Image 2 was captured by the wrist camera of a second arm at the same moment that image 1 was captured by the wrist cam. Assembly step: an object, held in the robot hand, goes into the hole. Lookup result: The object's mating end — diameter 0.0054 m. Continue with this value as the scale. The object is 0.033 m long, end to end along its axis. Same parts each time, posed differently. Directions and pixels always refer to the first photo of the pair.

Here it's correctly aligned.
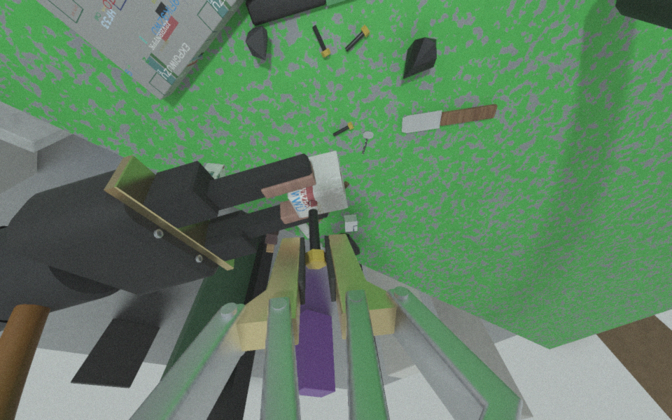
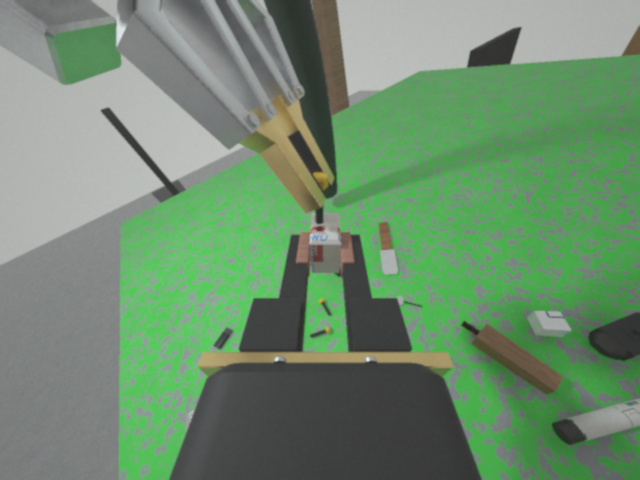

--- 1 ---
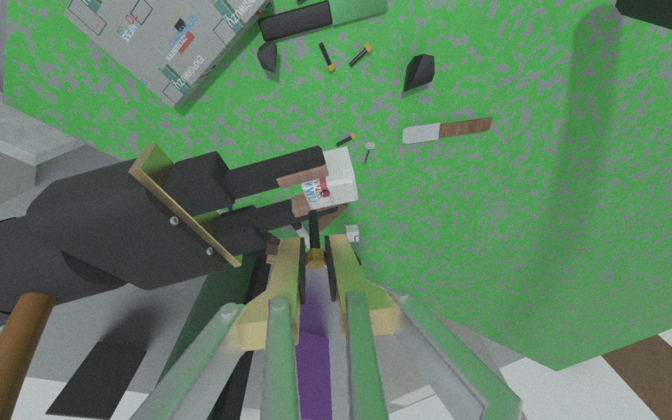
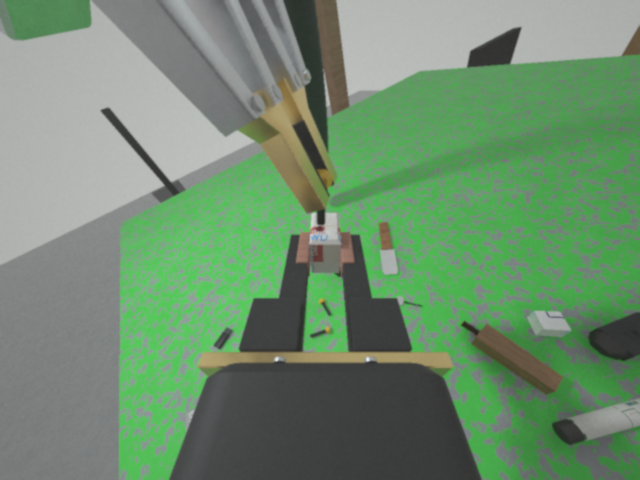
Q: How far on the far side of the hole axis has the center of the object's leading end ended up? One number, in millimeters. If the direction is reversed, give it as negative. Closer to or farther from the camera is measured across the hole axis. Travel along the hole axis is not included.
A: 2.5
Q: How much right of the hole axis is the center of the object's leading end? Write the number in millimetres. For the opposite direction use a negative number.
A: -8.2

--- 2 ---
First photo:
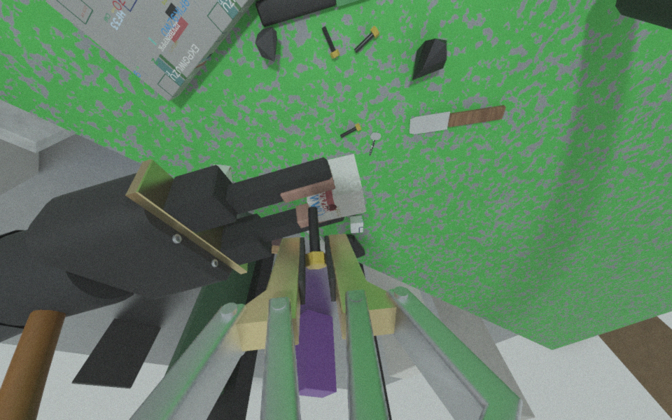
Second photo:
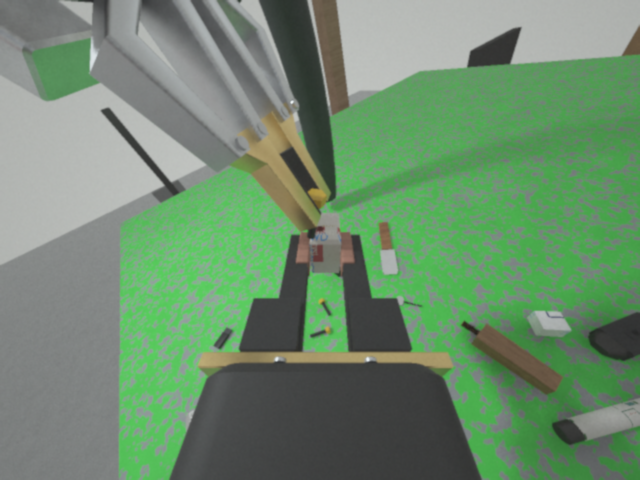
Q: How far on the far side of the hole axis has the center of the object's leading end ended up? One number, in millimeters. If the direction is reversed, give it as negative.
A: -3.5
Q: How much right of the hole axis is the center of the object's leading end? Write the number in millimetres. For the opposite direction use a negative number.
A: -10.9

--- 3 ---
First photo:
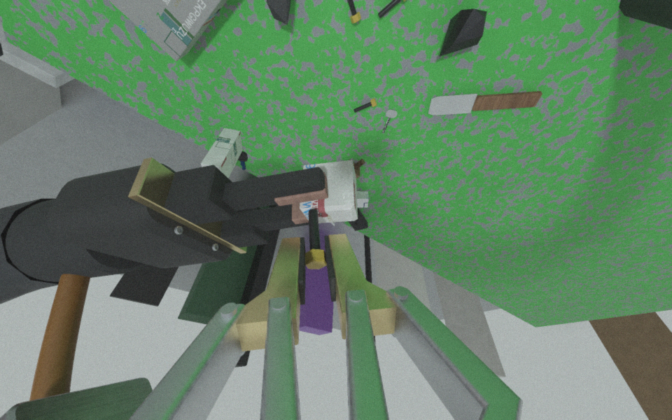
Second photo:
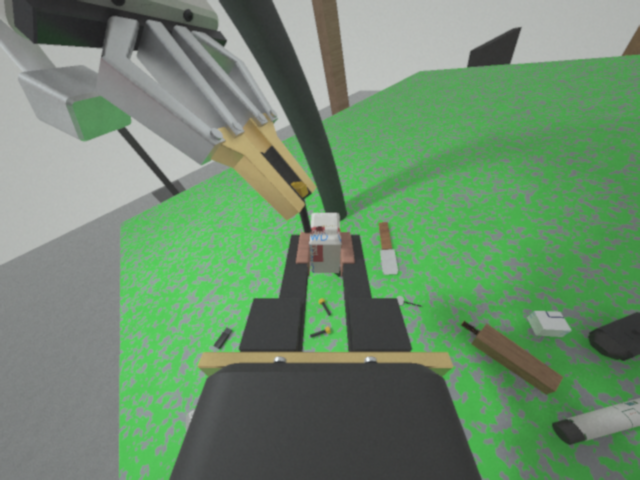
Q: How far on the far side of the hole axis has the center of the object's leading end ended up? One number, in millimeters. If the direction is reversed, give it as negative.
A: -6.3
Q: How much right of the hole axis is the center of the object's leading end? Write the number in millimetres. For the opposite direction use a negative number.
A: -6.0

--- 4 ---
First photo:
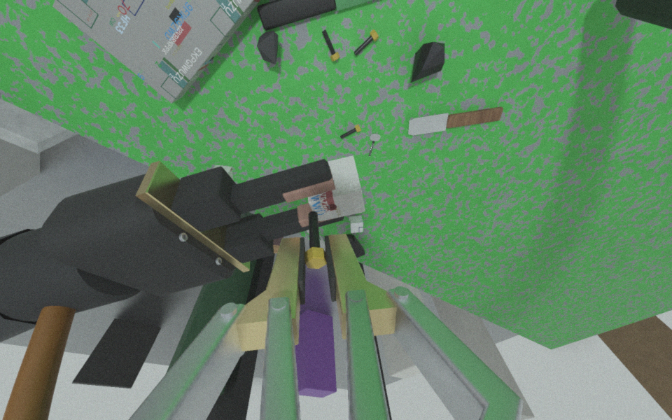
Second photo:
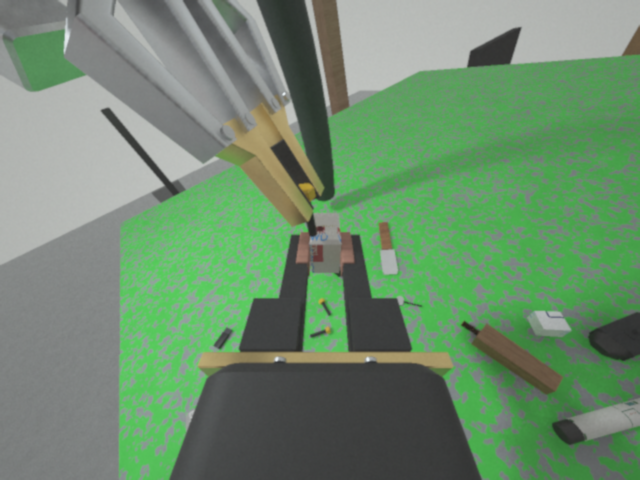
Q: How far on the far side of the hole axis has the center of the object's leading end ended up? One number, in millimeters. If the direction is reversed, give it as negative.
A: -1.8
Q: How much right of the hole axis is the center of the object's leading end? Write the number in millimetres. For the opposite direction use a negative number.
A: -11.5
